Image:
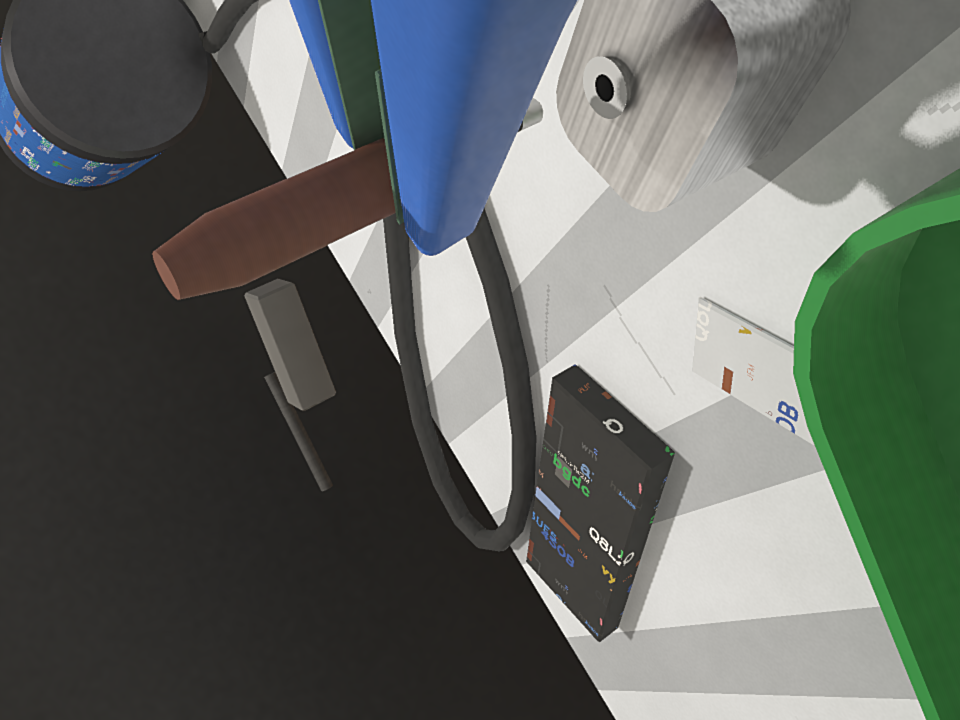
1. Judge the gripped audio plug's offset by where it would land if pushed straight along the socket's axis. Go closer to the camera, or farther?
Closer.

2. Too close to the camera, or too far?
Too far.

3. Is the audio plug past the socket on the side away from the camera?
Yes

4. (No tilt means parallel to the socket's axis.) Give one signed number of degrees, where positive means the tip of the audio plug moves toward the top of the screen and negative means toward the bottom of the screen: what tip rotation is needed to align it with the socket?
-2
